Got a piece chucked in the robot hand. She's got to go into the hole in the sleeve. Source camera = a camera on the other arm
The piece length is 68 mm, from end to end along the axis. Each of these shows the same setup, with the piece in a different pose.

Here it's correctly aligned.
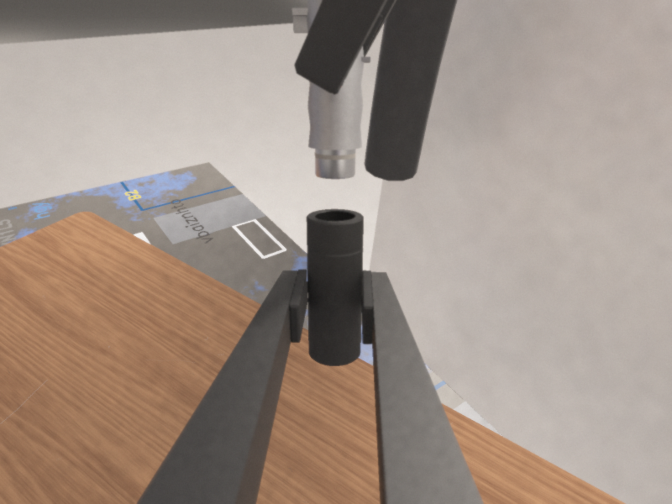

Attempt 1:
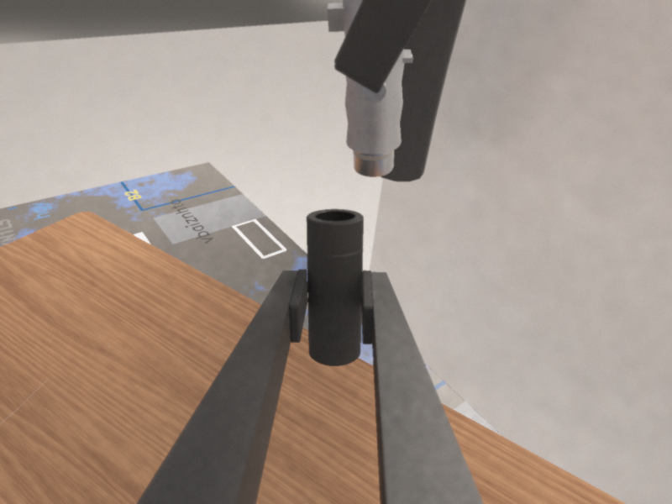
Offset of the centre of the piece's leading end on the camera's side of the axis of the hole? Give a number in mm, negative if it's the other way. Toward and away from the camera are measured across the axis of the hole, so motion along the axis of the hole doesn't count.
-2
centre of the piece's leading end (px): [373, 167]
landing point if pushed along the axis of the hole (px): [371, 214]

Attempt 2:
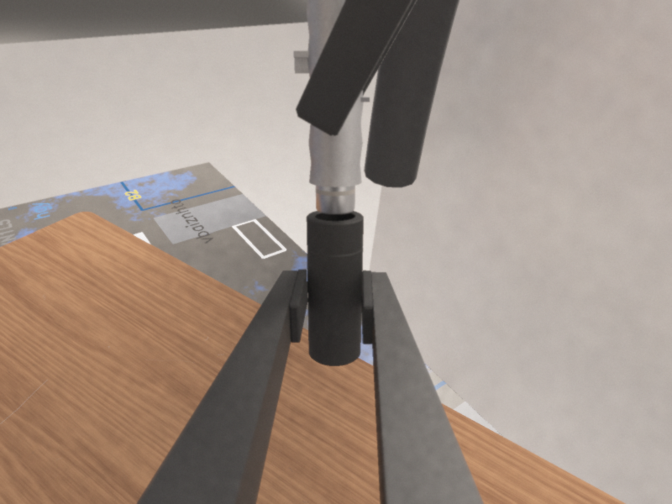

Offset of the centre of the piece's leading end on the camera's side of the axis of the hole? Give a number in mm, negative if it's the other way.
0
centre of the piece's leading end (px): [335, 209]
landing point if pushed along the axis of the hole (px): [335, 215]

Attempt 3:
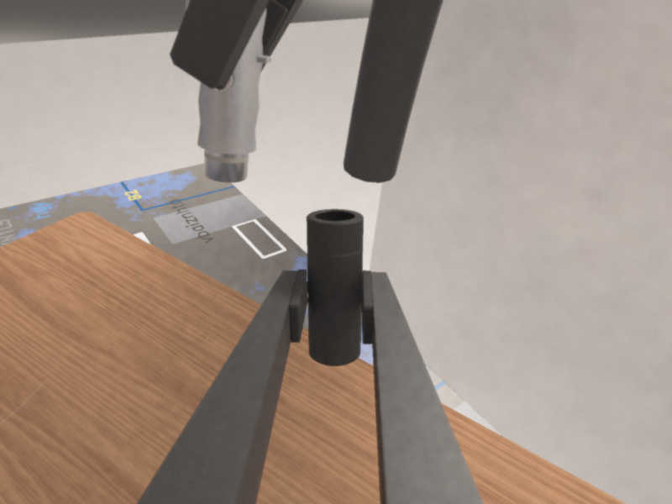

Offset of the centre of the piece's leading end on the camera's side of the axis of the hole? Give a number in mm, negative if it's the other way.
4
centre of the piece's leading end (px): [225, 176]
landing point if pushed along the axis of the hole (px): [229, 222]
